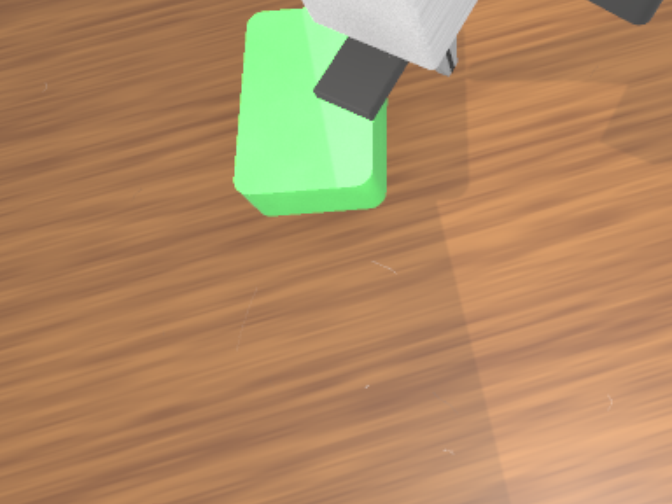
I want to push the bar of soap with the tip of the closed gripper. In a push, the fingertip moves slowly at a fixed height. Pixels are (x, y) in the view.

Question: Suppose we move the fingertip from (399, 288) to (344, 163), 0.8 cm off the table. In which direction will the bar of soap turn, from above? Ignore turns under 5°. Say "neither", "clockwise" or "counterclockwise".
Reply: neither
